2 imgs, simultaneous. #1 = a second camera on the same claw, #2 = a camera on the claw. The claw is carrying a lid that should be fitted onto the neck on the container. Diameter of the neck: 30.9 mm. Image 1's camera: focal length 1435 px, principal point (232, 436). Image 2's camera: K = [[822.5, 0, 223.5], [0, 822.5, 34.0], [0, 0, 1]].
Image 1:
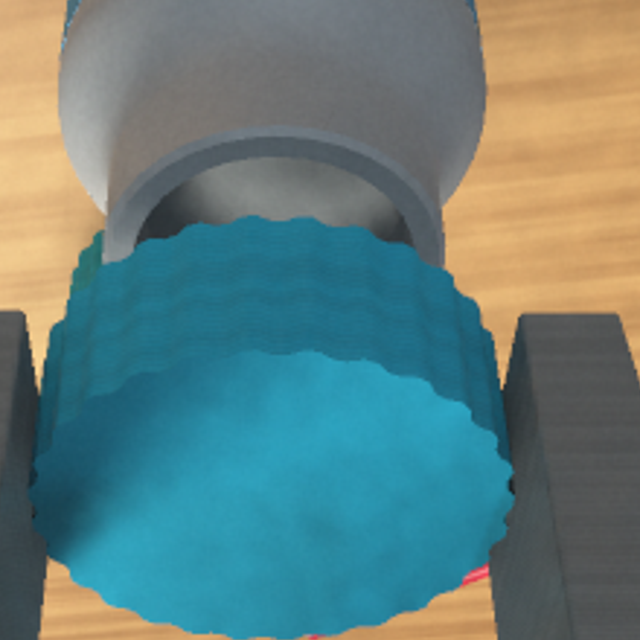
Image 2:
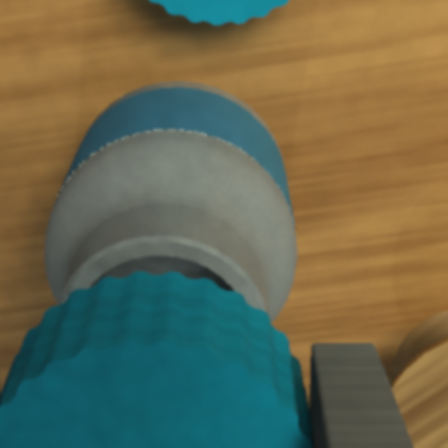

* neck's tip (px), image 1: (273, 267)
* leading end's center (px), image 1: (269, 384)
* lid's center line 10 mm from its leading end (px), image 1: (270, 479)
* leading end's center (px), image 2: (157, 403)
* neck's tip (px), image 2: (161, 334)
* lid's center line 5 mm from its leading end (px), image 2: (154, 432)
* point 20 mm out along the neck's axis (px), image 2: (149, 438)
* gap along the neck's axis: 14.1 mm
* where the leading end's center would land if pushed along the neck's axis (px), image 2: (165, 335)
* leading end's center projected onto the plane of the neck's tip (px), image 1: (267, 267)

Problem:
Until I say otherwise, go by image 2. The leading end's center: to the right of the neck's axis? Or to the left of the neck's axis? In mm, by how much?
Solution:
0.5 mm right
